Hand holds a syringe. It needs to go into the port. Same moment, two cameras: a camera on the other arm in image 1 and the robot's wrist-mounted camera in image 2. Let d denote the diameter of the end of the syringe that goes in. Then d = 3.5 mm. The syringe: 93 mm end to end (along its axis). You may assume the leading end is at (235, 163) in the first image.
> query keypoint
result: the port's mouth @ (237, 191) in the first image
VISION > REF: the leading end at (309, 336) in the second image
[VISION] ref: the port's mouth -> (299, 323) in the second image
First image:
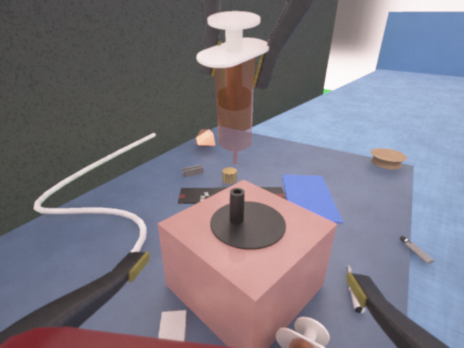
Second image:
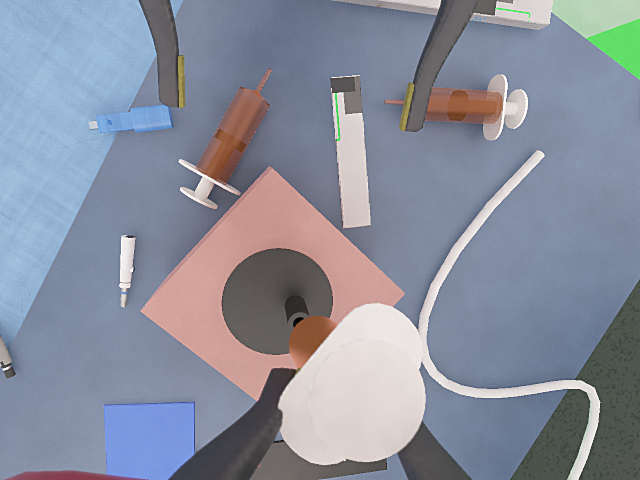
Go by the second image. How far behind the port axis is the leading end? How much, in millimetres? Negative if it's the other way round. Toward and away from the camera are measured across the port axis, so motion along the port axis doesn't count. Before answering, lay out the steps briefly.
The second image: leading end at (309, 336), port at (299, 323)
The first image: leading end at (235, 163), port at (237, 191)
Let g be the gap along the axis, d the offset away from the second image's camera, and s the offset to the right in the second image
s ≈ 2.8 mm
In the second image it looks 6.3 mm out along the axis: 0.38 g + 0.93 d - 0.02 s = 6.3
In the first image it looks 19.9 mm out along the axis: 0.85 g + 0.51 d - 0.14 s = 19.9
Solving: g = 26.2 mm, d = -3.9 mm
=> -3.9
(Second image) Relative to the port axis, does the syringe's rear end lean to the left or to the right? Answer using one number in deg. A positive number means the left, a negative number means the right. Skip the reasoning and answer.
-5
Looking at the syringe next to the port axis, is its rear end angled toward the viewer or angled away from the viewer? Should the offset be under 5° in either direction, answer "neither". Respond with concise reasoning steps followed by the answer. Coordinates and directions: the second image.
Leading end at (309, 336)
50 mm back along its center line: (331, 360)
If it were straight, that would be at (328, 400)
The difference has a component of 34.9 px toward the viewer
At about 2.92 px/mm, that's 34.9 / 2.92 = 12.0 mm
Its rear end leans asin(12.0 / 50) = 14° that way, so its leading end points away from the viewer
=> toward
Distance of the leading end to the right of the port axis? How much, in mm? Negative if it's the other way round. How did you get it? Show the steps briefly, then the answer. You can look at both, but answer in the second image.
Leading end at (309, 336), port at (299, 323)
Gap along the axis ≈ 26.0 mm
Pushed straight in, it lands at (303, 315)
Its miss has a component of 5.8 px to the right
Scale that way ≈ 2.07 px/mm
Offset = 5.8 / 2.07 = 2.8 mm
=> 2.8
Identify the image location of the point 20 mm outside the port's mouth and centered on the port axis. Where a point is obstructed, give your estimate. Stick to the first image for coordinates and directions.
(237, 168)
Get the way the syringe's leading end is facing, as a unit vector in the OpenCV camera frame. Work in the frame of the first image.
[0.02, 0.73, 0.68]
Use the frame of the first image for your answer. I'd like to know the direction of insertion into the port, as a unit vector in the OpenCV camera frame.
[-0.01, 0.88, 0.47]
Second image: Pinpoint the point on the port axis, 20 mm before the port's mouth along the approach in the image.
(304, 340)
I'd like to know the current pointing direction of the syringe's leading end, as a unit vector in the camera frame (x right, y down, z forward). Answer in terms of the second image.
[-0.16, 0.07, 0.98]
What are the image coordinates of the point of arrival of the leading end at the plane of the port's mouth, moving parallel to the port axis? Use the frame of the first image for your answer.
(234, 194)
